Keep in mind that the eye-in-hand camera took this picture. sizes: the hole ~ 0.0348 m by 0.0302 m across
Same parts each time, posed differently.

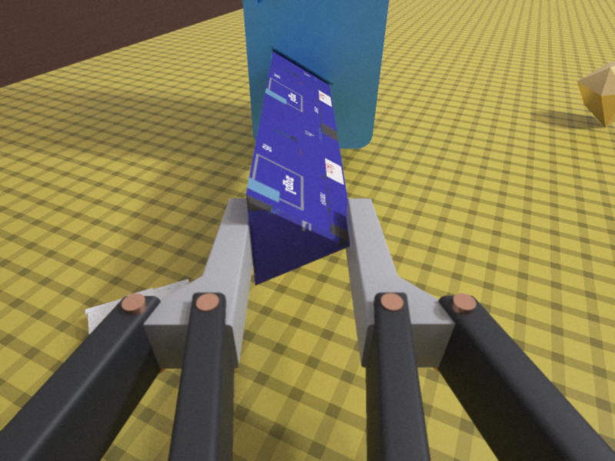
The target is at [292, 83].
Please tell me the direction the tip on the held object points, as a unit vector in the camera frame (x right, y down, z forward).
[-0.01, -0.63, 0.78]

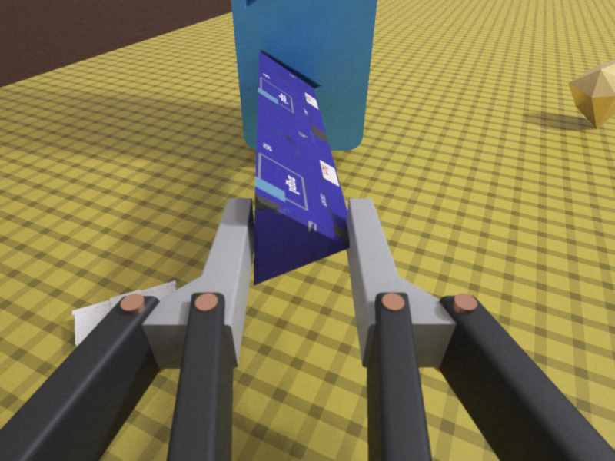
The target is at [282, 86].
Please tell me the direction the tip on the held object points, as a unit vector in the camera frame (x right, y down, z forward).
[-0.08, -0.62, 0.78]

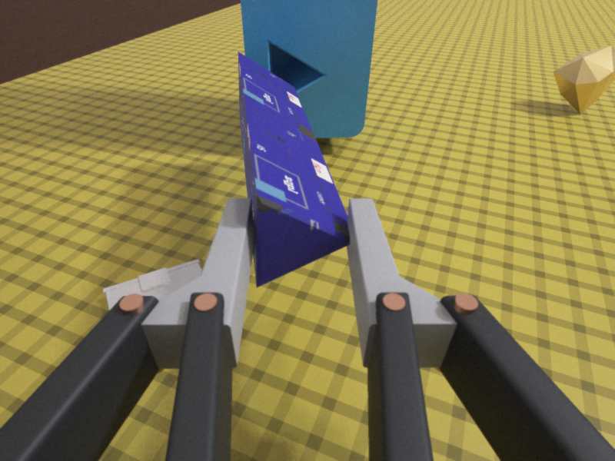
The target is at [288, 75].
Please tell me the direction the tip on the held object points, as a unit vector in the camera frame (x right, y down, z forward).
[-0.17, -0.62, 0.77]

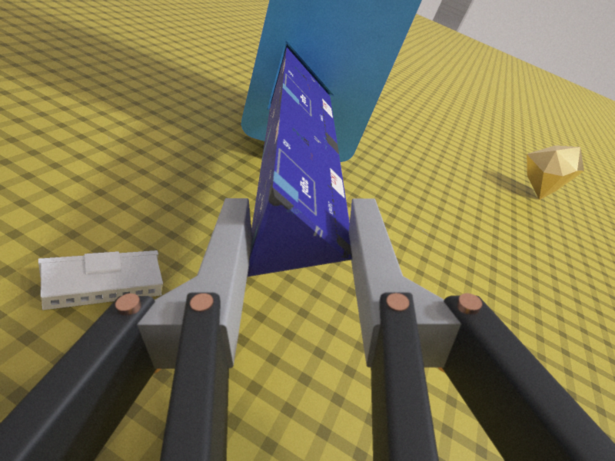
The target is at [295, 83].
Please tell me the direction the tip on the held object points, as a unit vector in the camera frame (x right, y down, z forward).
[-0.01, -0.63, 0.78]

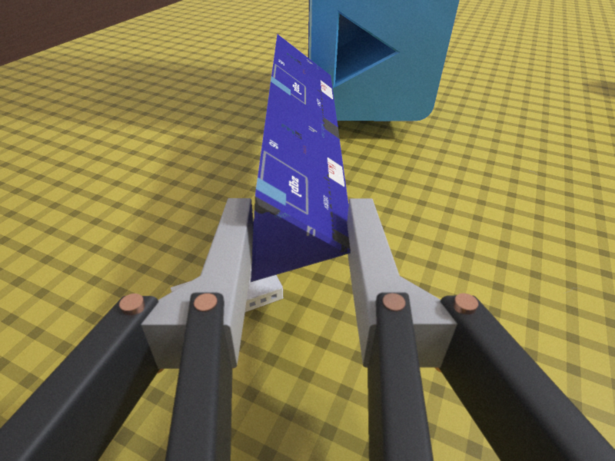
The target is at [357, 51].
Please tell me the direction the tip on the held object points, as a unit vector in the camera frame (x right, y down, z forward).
[-0.01, -0.68, 0.74]

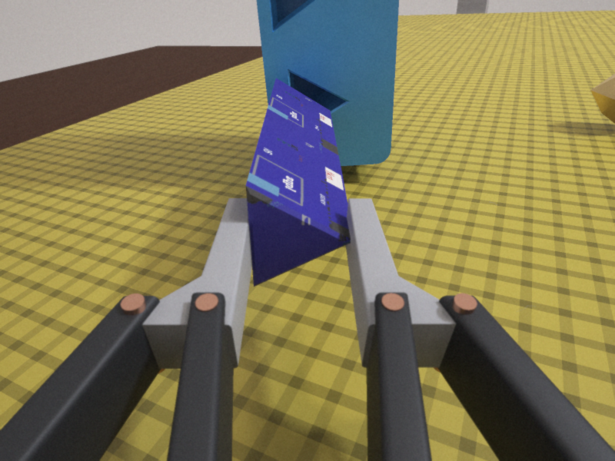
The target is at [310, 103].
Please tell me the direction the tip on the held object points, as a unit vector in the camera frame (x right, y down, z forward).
[-0.01, -0.54, 0.84]
